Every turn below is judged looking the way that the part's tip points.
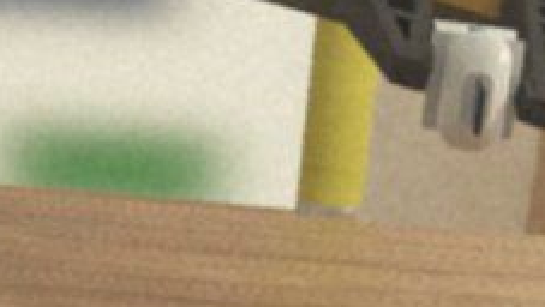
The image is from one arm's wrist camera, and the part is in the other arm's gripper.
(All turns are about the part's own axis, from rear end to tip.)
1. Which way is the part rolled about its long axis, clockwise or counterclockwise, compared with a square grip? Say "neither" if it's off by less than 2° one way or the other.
Clockwise
